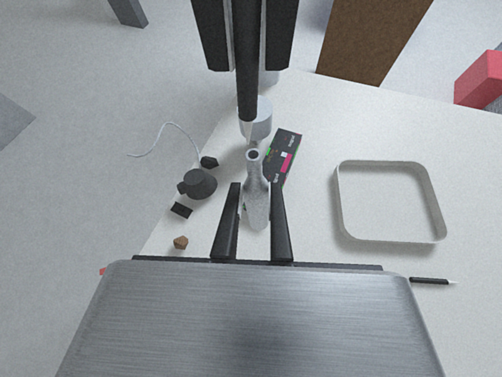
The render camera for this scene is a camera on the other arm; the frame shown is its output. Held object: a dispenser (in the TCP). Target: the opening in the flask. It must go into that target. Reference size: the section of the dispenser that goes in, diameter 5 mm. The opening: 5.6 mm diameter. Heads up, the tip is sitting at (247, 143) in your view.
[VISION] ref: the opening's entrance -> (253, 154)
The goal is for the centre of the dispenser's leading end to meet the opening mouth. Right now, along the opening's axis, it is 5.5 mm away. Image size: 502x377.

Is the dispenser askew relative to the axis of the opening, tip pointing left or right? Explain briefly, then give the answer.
Tip at (247, 143)
50 mm back along its center line: (246, 10)
If it were straight, that would be at (232, 11)
The difference has a component of 14.2 px right
At about 3.93 px/mm, that's 14.2 / 3.93 = 3.6 mm
Its tail end leans asin(3.6 / 50) = 4° that way, so its tip points left
Final answer: Left
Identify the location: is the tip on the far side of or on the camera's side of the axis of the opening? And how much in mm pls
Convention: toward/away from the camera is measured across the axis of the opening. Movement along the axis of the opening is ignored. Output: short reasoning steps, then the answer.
Tip at (247, 143), opening at (253, 154)
Gap along the axis ≈ 5.5 mm
Pushed straight in, it lands at (248, 151)
Its miss has a component of 3.7 px away from the camera
Scale that way ≈ 1.57 px/mm
Offset = 3.7 / 1.57 = 2.4 mm
Final answer: Far side, 2.4 mm
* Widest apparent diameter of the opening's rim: 11 px
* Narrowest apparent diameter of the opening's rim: 9 px
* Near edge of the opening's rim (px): (253, 159)
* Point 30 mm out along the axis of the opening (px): (248, 103)
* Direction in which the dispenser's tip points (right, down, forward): [-0.01, 0.48, 0.88]
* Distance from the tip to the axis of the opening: 3.1 mm
